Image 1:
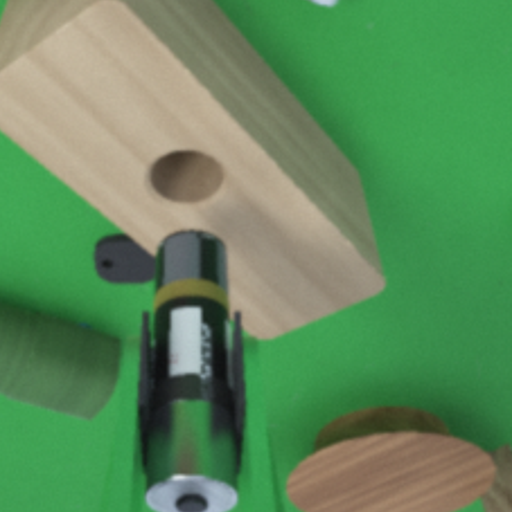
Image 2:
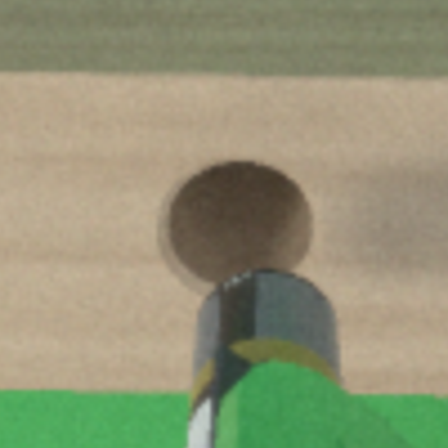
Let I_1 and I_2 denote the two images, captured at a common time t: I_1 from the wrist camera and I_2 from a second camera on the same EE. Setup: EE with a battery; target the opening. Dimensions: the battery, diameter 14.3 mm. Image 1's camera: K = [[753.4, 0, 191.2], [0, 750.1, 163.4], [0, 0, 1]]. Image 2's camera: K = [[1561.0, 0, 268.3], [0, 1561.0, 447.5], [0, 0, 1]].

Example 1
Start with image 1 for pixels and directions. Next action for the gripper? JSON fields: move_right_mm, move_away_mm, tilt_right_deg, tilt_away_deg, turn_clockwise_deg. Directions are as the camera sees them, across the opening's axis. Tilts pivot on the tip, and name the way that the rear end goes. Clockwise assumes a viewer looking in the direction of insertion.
{"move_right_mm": -1.1, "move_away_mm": -2.7, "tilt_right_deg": 0, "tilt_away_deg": 0, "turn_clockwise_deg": 0}
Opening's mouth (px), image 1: (186, 181)
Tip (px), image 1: (191, 252)
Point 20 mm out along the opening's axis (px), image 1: (185, 250)
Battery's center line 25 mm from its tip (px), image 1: (191, 358)
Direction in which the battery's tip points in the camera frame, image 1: [0.00, -0.67, 0.74]
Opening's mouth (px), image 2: (240, 232)
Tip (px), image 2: (266, 329)
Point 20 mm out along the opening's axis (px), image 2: (237, 332)
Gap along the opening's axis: 18.0 mm
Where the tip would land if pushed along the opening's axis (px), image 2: (267, 239)
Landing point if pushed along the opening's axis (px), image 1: (191, 190)
